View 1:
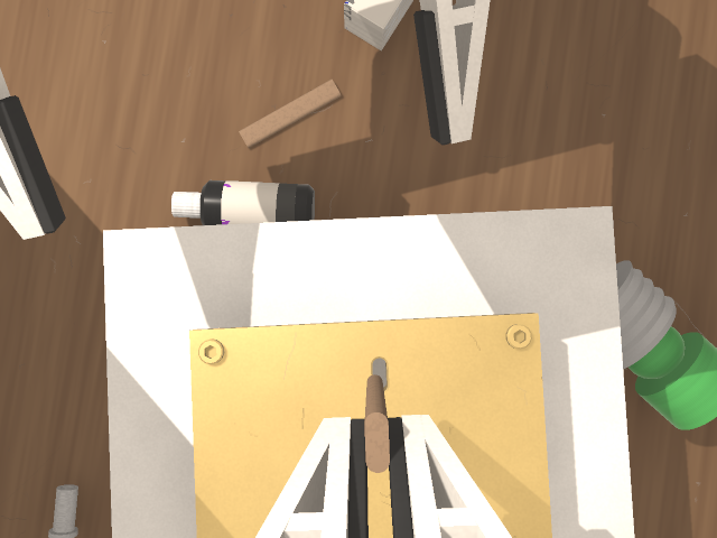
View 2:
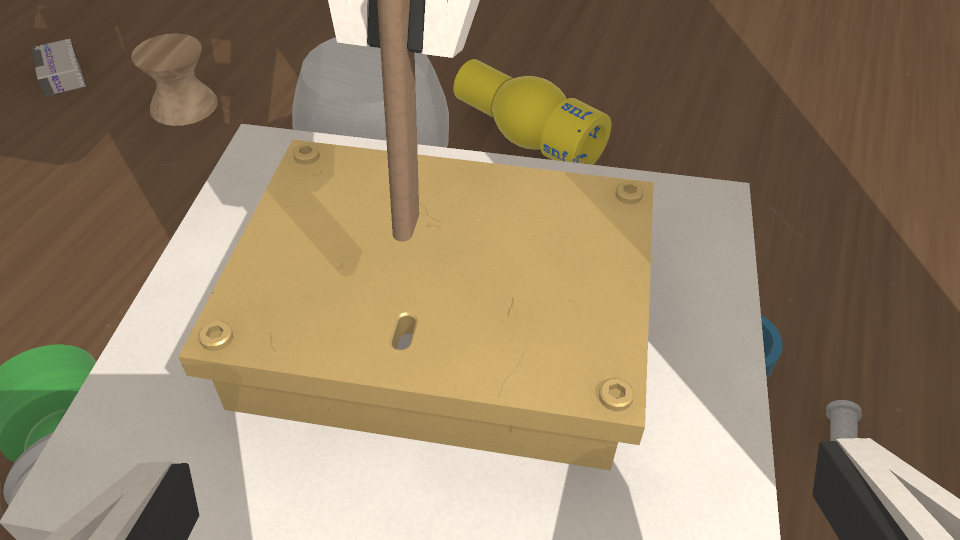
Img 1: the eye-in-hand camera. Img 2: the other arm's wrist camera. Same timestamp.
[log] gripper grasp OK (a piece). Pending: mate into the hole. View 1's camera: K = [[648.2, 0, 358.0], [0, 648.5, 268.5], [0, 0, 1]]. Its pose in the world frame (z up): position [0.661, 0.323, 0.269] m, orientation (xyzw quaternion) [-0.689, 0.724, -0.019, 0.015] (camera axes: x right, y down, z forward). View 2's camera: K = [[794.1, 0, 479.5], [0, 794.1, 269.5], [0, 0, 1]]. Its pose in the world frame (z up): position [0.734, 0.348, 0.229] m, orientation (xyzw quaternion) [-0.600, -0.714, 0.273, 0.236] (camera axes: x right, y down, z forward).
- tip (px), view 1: (375, 394)
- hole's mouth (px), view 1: (380, 375)
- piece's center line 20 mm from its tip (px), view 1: (375, 411)
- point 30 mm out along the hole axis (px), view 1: (385, 392)
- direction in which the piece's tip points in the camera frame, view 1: [0.02, 0.05, 1.00]
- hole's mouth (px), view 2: (403, 330)
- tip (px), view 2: (406, 224)
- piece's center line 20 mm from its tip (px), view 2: (401, 129)
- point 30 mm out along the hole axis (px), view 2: (392, 220)
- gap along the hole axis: 2.90 cm
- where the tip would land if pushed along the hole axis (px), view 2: (414, 330)
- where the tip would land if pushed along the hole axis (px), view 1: (371, 377)
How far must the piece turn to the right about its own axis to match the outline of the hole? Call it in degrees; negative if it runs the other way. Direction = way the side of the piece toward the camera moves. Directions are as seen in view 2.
0.7
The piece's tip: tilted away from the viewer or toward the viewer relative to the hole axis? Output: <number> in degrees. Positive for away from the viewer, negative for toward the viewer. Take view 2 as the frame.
0.4
